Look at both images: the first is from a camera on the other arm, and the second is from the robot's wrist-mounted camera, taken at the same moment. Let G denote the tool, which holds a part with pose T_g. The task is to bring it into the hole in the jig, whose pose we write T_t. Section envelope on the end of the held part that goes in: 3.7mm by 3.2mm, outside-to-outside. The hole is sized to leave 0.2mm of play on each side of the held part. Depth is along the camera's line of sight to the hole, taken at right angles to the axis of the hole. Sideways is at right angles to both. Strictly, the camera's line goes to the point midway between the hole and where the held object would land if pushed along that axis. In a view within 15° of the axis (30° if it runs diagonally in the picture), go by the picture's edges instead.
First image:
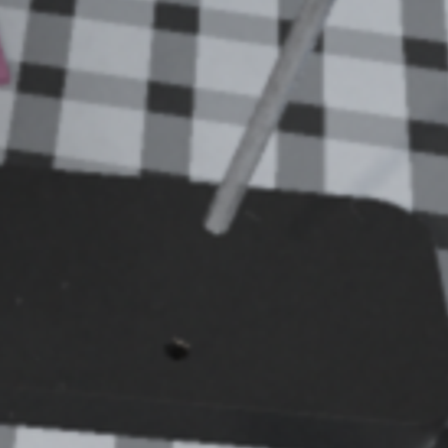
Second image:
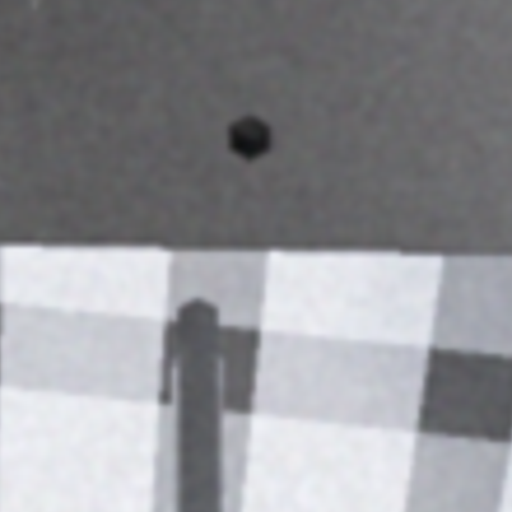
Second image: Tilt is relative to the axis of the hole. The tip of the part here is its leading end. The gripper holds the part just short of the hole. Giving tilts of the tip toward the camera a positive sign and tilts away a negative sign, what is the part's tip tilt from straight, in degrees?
-6.8°

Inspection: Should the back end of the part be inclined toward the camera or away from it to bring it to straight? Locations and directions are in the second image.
The back end should be inclined 6.8° away from the camera.

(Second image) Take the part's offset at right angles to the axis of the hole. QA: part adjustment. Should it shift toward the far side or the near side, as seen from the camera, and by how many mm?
Near side, 2 mm

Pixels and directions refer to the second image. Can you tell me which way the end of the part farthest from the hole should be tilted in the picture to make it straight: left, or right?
Left
